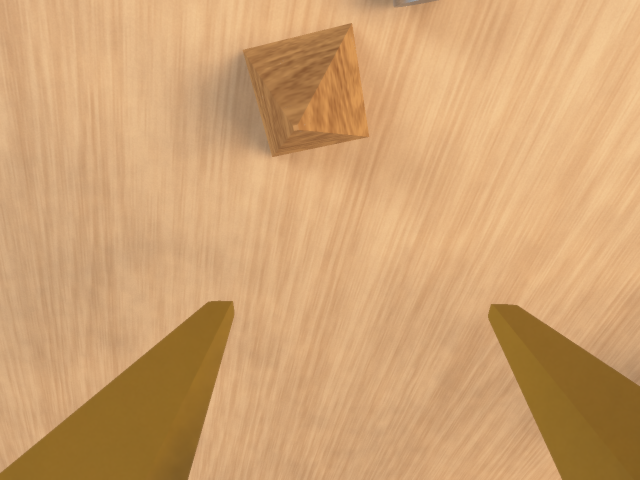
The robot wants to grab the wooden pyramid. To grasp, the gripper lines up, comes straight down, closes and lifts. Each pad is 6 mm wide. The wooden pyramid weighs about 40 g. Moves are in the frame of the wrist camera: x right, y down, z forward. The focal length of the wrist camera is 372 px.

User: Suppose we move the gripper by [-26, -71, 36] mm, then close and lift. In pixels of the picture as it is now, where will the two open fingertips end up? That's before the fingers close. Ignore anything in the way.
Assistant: [190, 115] and [383, 115]

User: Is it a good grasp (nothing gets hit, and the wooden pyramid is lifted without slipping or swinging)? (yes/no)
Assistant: yes

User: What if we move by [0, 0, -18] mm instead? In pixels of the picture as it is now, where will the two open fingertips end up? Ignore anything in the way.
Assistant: [218, 319] and [520, 322]

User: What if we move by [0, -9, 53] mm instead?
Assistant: [261, 264] and [435, 266]
